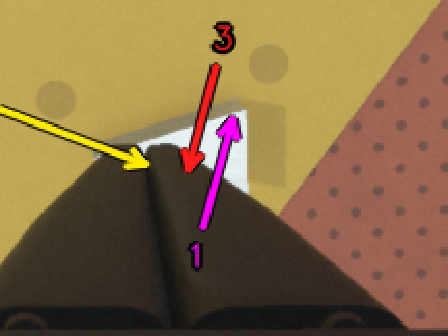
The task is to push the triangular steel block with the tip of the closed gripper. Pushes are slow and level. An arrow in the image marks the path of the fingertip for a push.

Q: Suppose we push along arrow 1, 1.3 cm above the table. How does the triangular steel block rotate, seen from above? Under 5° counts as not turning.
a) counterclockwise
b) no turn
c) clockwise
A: a
